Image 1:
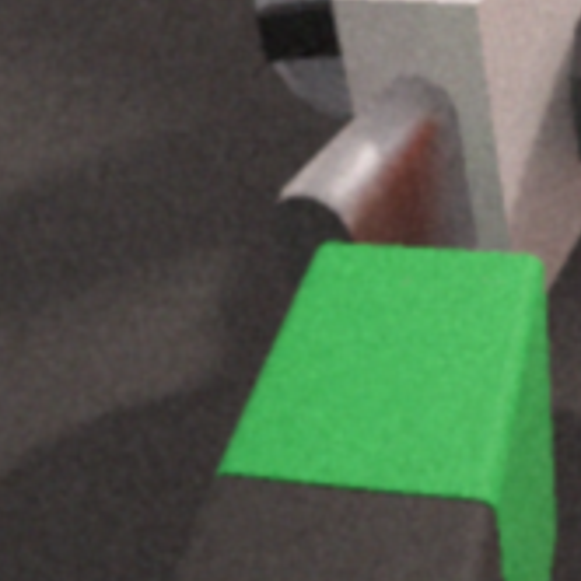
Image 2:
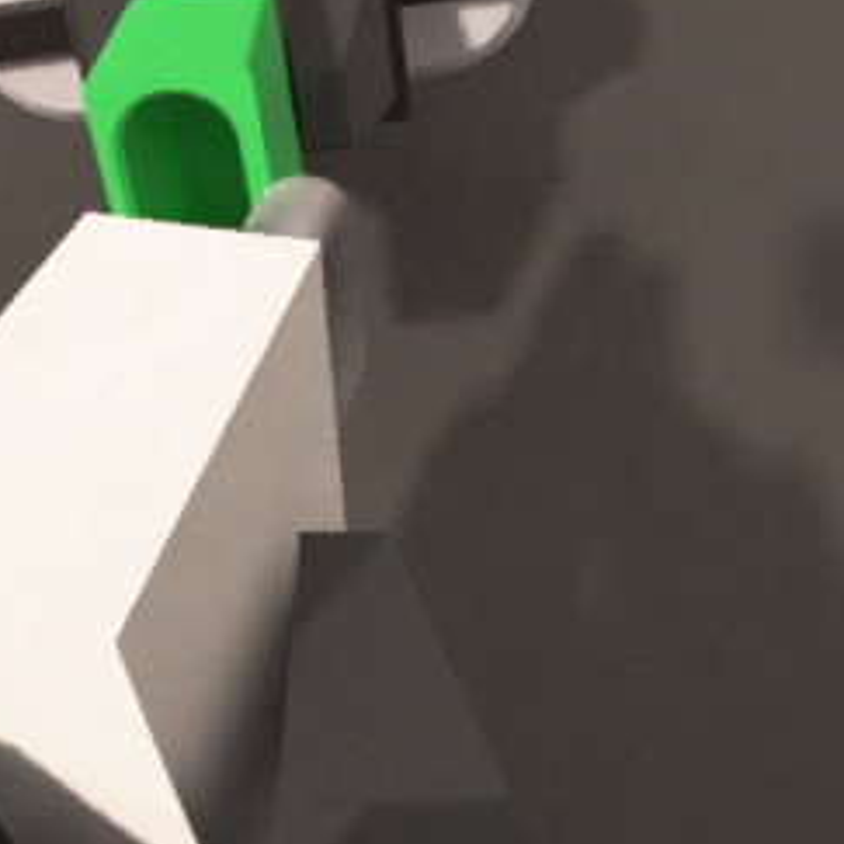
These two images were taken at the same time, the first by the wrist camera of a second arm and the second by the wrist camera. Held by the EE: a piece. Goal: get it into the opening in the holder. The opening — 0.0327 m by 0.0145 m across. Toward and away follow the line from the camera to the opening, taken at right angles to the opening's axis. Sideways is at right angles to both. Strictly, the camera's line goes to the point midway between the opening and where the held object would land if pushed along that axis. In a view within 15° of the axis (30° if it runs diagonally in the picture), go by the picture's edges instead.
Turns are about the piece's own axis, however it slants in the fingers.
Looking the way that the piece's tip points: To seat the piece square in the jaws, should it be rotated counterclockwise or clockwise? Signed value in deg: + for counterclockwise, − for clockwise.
-2
